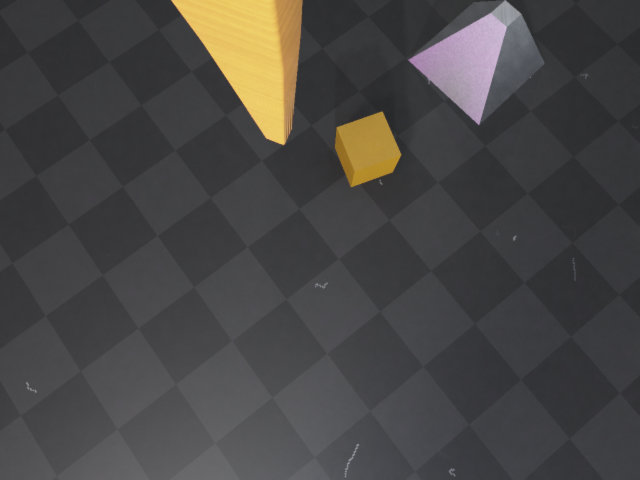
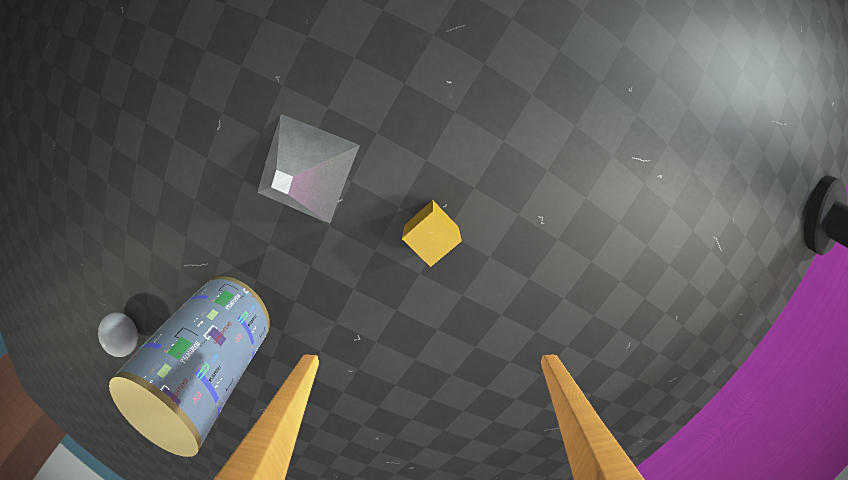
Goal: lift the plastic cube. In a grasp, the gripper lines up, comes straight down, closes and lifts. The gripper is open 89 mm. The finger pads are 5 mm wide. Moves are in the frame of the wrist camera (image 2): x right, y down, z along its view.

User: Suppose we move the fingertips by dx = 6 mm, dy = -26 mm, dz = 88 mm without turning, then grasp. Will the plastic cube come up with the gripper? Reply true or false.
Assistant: false
